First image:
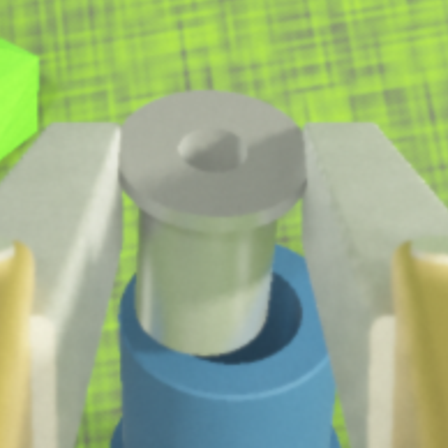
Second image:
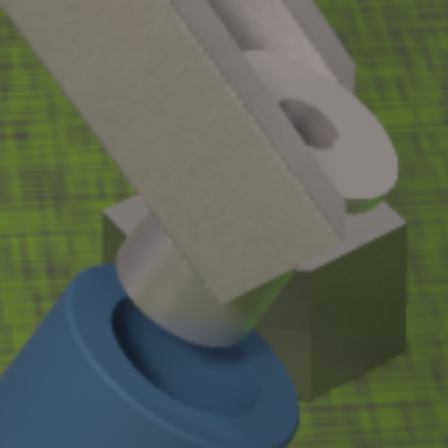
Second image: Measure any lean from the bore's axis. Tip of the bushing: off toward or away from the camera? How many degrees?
Away, 3°

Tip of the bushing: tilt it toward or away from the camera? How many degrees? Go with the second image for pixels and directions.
Toward, 3°

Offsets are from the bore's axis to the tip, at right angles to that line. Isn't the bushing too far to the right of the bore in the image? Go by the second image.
No

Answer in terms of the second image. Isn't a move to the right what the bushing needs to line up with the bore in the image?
Yes

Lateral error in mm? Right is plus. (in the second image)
-4 mm

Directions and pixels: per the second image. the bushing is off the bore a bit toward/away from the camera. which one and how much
away, 3 mm

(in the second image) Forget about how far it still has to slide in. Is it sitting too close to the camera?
No
